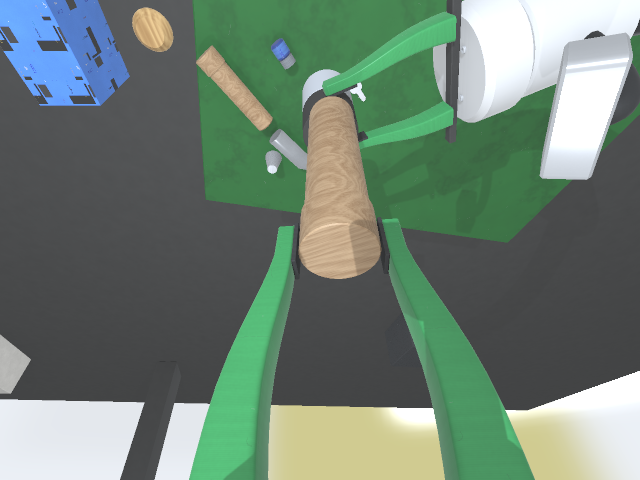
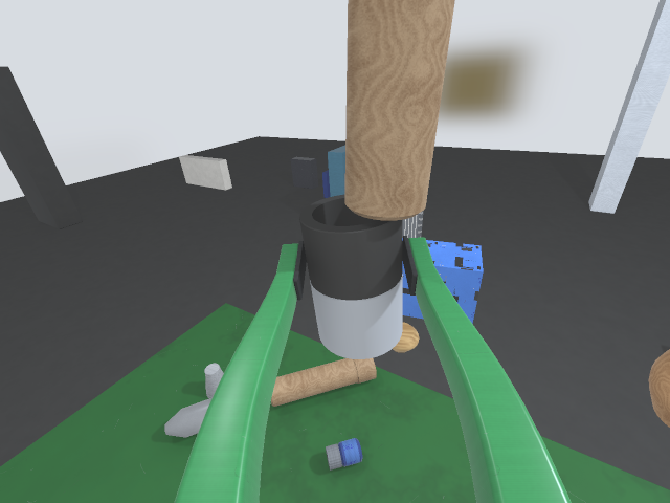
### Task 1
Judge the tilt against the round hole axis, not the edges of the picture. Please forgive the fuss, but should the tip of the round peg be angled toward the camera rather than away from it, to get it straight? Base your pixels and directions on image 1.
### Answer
Yes
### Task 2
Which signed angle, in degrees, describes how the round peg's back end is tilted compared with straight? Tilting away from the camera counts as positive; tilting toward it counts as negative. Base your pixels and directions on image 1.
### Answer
-5.7°
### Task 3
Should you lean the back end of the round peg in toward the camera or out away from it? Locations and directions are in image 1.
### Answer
away
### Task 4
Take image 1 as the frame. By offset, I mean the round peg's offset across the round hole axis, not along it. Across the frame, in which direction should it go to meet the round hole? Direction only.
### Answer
left
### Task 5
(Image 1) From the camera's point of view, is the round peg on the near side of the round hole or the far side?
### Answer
The near side.
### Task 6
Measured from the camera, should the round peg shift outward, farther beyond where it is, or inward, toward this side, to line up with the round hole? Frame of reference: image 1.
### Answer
Outward
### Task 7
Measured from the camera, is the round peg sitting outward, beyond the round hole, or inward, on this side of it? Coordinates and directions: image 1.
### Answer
Inward
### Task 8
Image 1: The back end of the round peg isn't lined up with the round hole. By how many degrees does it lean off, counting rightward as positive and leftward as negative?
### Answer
-1.6°
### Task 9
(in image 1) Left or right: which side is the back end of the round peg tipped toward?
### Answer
Left
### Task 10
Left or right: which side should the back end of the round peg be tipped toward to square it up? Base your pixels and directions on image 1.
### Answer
Right
